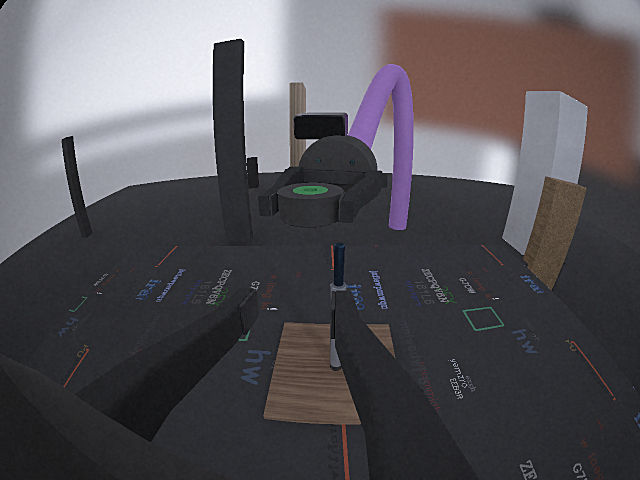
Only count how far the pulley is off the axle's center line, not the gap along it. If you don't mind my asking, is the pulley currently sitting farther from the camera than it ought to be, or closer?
farther

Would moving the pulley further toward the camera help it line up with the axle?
Yes

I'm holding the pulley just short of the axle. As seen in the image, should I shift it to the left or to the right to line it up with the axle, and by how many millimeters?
To the right, 20.5 mm

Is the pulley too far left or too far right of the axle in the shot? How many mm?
Left, 20.5 mm

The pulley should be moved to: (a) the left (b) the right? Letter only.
b
